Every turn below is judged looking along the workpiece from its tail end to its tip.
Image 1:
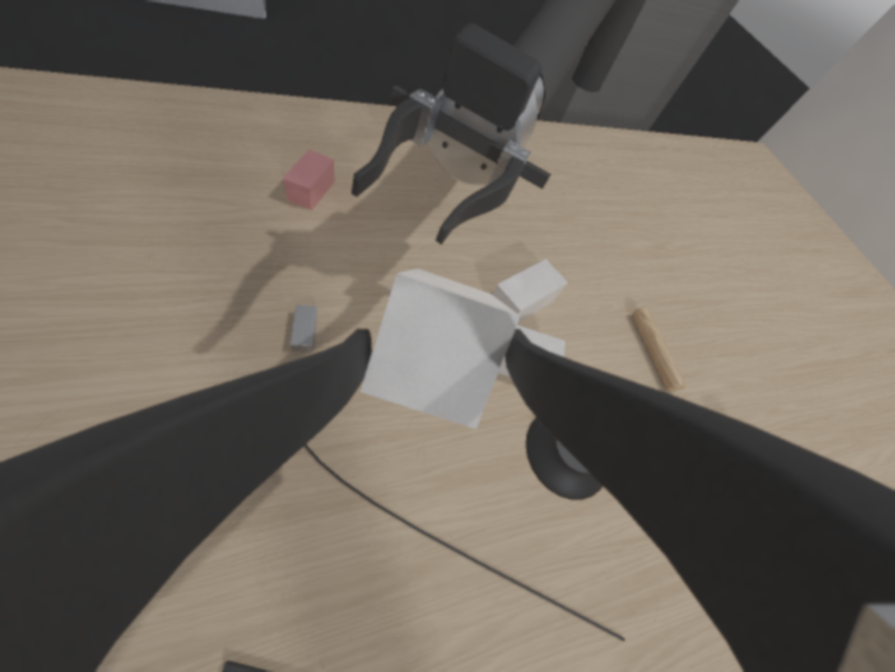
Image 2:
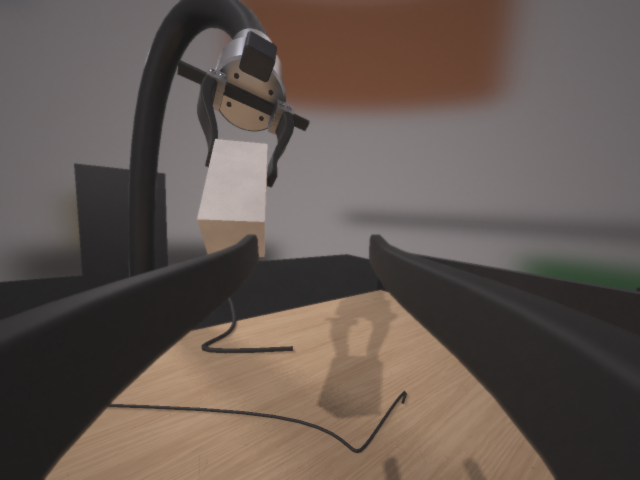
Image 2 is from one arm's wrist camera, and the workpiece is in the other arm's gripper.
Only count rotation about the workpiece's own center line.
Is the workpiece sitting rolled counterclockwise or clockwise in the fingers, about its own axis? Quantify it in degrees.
clockwise, 19°
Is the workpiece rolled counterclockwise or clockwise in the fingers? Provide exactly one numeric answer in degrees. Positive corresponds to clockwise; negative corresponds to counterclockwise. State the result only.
19
